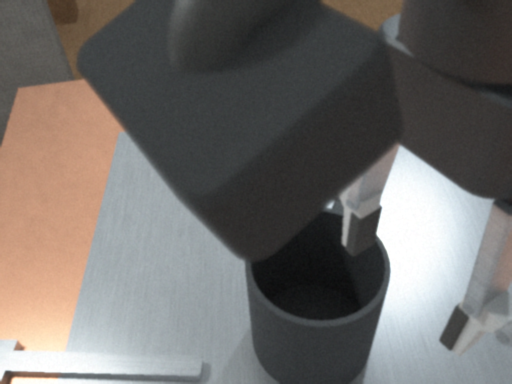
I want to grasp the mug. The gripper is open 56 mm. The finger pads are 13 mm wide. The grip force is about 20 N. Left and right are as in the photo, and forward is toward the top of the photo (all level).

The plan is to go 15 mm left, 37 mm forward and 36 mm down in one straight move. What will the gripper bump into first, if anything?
Nothing
